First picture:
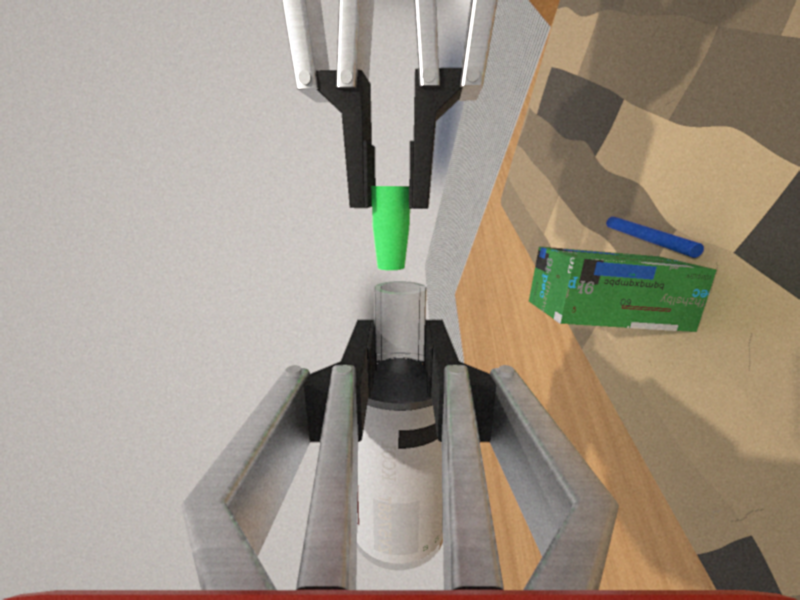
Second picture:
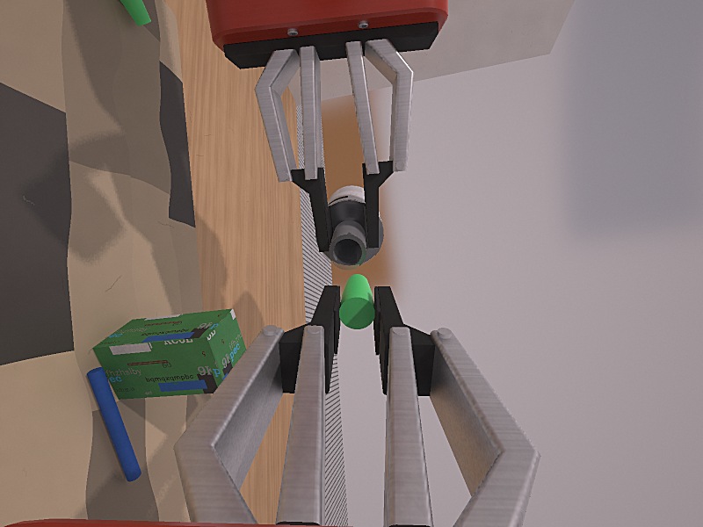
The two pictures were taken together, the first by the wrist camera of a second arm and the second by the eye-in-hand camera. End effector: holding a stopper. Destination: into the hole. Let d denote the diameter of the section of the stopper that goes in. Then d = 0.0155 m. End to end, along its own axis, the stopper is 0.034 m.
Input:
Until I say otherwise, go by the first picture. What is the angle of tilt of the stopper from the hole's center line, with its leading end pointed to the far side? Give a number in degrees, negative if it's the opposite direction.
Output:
0
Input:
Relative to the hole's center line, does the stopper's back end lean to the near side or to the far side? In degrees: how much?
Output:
0°
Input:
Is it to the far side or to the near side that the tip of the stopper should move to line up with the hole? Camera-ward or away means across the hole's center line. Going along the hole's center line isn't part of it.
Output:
Near side
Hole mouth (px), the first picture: [400, 287]
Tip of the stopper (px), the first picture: [391, 267]
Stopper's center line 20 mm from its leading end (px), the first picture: [391, 220]
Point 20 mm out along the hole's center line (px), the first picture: [400, 236]
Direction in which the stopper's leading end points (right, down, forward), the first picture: [-0.01, 0.96, 0.29]
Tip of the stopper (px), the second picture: [357, 284]
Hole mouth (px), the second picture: [347, 252]
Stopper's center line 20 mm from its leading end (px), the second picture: [357, 300]
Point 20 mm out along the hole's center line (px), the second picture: [346, 265]
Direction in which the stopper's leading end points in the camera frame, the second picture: [0.02, -0.34, 0.94]
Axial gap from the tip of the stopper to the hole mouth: 0.42 cm
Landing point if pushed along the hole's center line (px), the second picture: [357, 281]
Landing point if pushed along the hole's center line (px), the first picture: [391, 277]
